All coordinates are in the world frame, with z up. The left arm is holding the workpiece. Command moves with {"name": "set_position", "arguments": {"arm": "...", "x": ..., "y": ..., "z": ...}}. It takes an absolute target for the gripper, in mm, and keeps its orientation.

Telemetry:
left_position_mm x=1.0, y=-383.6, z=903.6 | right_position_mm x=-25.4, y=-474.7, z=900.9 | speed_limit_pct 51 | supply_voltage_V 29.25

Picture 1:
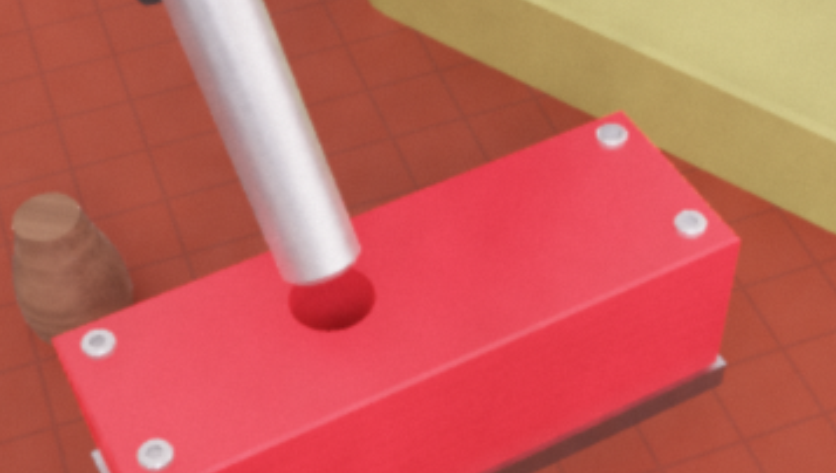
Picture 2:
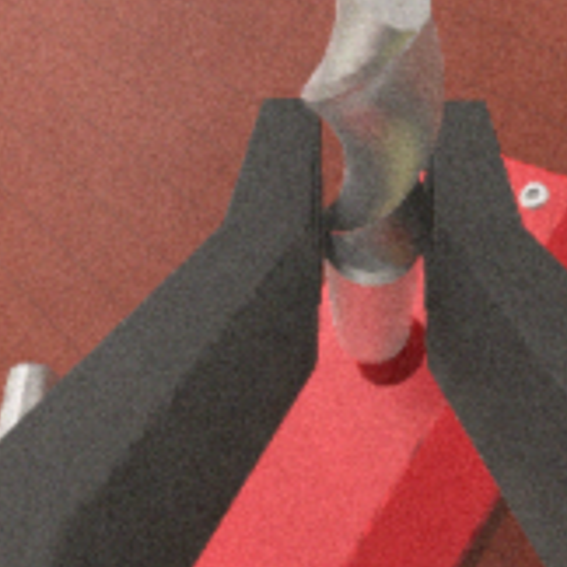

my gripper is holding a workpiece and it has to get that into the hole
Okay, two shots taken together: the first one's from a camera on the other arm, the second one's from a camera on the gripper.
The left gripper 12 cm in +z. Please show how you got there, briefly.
Now at x=1.0, y=-383.6, z=903.6
Move by x=0.0, y=0.0, z=120.0
x: 1.0 + 0.0 = 1.0
y: -383.6 + 0.0 = -383.6
z: 903.6 + 120.0 = 1023.6
Answer: {"name": "set_position", "arguments": {"arm": "left", "x": 1.0, "y": -383.6, "z": 1023.6}}
